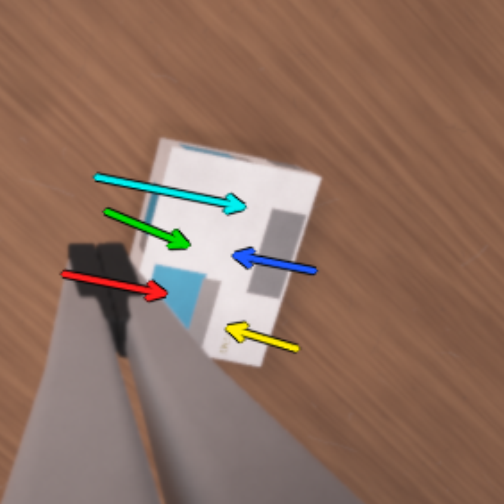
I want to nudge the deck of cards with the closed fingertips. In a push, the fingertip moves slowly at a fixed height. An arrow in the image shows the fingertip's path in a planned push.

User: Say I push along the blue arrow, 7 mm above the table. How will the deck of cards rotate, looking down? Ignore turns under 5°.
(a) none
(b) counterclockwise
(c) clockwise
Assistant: a
